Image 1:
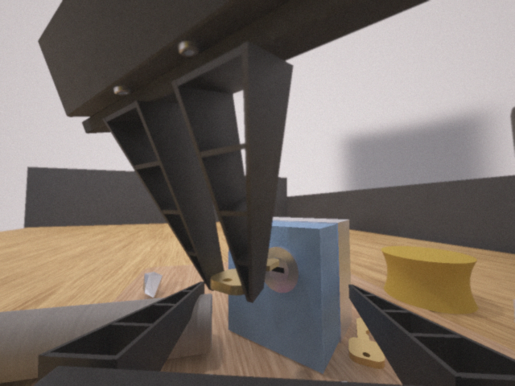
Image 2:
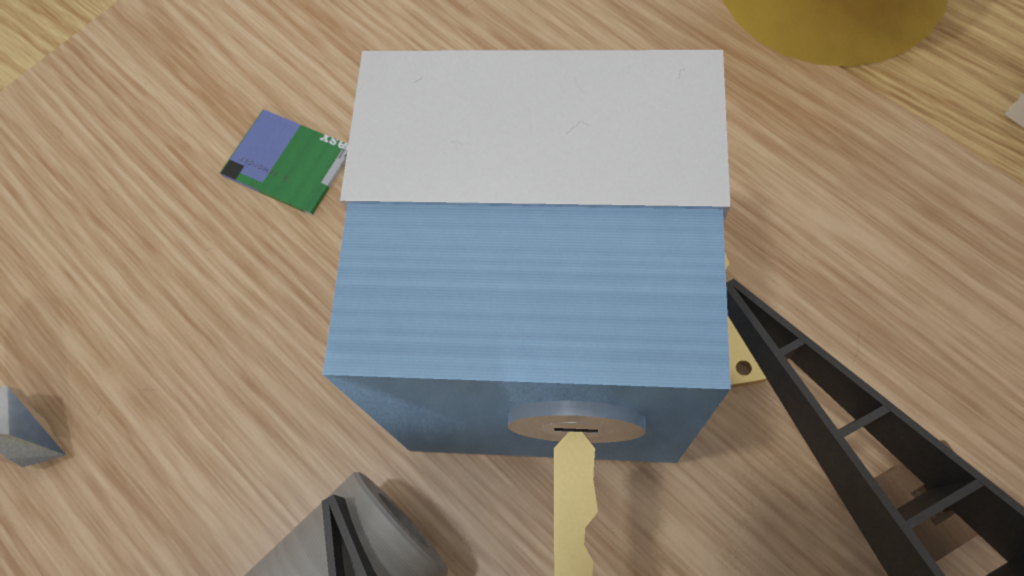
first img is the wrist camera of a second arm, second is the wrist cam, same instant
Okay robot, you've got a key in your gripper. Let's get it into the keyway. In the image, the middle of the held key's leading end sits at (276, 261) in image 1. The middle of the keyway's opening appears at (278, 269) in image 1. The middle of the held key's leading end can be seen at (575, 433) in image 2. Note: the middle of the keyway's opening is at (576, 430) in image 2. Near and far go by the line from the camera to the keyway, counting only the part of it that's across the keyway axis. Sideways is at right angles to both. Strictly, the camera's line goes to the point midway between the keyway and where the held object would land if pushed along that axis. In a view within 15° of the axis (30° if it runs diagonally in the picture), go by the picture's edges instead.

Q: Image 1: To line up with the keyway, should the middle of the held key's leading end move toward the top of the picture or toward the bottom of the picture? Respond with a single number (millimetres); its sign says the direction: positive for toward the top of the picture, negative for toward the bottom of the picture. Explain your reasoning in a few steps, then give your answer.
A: Leading end at (276, 261), keyway at (278, 269)
Gap along the axis ≈ 1.6 mm
Pushed straight in, it lands at (277, 260)
Its miss has a component of 8.3 px toward the top of the picture
Scale that way ≈ 1.82 px/mm
Offset = 8.3 / 1.82 = 4.6 mm
Answer: -4.6
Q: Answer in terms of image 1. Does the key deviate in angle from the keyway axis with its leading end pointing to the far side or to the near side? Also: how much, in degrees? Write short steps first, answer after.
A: Leading end at (276, 261)
30 mm back along its center line: (245, 276)
If it were straight, that would be at (243, 275)
The difference has a component of 1.7 px to the near side
At about 1.64 px/mm, that's 1.7 / 1.64 = 1.0 mm
Its rear end leans asin(1.0 / 30) = 2° that way, so its leading end points to the far side
Answer: Far side, 2 degrees
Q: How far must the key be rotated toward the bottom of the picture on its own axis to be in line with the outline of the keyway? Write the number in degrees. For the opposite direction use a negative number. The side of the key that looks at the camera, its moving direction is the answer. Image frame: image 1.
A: 0
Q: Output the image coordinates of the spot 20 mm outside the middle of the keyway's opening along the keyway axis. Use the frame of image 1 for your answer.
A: (258, 279)
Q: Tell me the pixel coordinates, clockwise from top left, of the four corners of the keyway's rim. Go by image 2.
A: (554, 427), (598, 429), (597, 432), (554, 430)
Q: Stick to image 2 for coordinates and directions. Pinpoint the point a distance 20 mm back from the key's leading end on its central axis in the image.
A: (576, 548)
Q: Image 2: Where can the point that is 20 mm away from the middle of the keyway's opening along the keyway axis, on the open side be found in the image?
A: (573, 540)
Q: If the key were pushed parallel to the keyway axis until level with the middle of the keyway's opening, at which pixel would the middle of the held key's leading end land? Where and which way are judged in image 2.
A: (575, 424)
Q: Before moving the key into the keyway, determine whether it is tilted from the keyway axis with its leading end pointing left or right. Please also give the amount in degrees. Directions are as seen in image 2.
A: Left, 2 degrees
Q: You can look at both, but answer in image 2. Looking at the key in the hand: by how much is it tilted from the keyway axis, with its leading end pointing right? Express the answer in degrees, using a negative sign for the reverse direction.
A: -2
